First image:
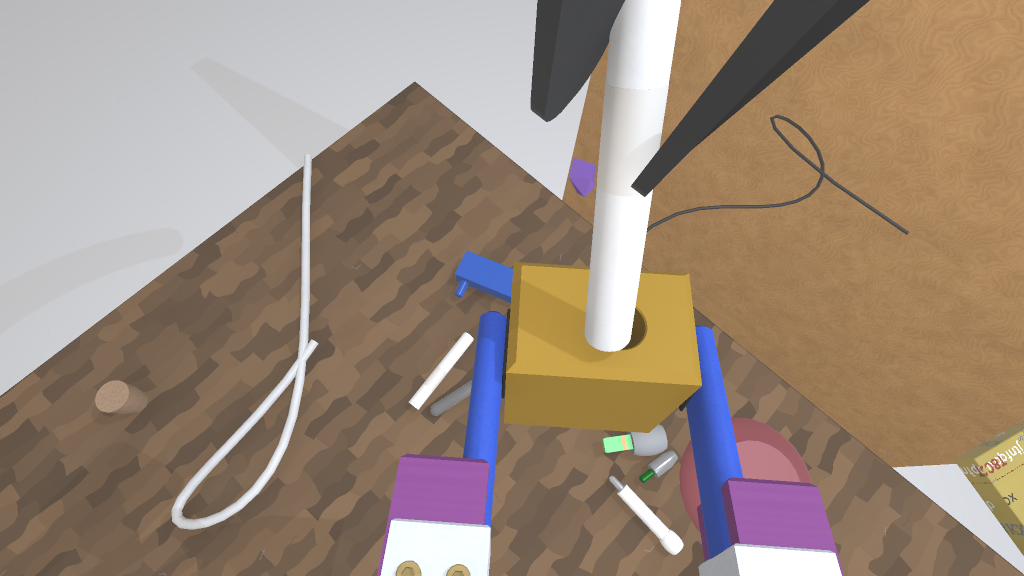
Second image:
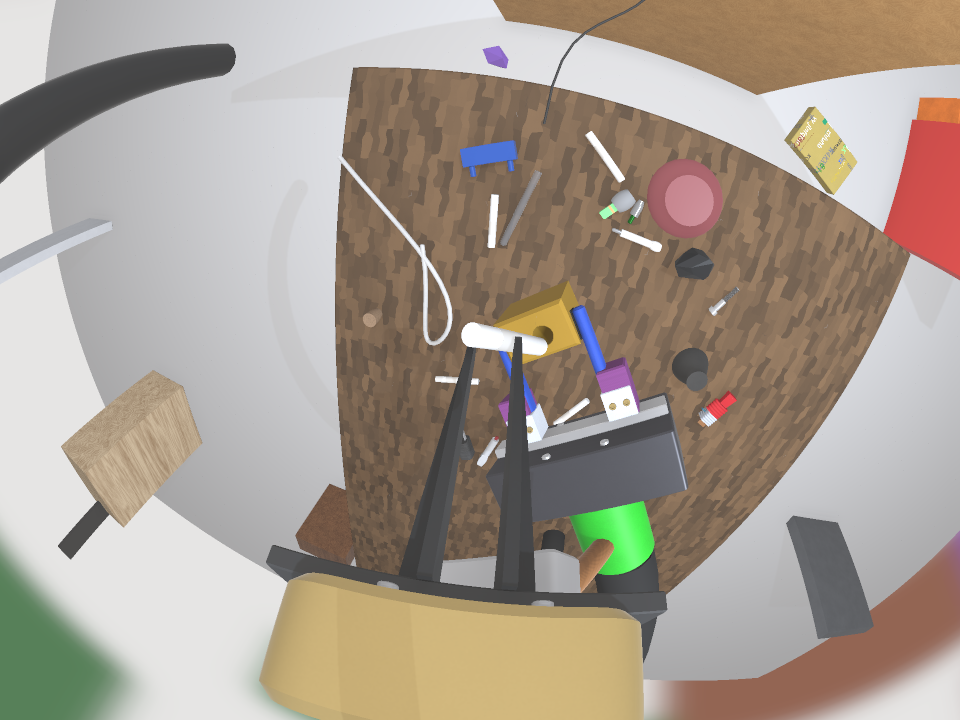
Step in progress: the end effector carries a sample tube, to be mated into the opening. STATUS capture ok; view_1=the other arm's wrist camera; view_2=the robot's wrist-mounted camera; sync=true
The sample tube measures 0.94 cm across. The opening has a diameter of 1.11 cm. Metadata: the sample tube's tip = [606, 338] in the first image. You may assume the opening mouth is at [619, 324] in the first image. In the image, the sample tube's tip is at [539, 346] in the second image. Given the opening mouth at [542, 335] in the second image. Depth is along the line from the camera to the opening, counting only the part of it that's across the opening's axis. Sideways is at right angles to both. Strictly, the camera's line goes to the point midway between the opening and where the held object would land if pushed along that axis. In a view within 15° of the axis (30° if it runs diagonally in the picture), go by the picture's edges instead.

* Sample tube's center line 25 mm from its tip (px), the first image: [619, 229]
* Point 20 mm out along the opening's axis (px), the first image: [642, 278]
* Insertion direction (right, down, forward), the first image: [-0.02, 0.47, 0.88]
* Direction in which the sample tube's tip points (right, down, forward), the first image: [0.01, 0.83, 0.55]
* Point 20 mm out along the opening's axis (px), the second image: [536, 350]
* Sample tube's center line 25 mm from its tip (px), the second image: [519, 343]
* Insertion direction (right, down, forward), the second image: [0.30, -0.40, 0.87]
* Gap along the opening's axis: 2.2 mm
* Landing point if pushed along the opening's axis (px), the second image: [540, 345]
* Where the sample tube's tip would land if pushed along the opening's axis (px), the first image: [605, 342]
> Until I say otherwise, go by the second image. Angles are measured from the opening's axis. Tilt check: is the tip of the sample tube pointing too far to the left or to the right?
right
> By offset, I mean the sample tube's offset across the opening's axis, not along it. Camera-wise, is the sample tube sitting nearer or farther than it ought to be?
farther
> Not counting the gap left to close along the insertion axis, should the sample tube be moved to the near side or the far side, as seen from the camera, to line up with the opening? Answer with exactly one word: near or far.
near
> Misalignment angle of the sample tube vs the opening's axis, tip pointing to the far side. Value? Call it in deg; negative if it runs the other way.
17.9
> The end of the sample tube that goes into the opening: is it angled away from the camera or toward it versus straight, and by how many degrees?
Away from the camera, 17.9°
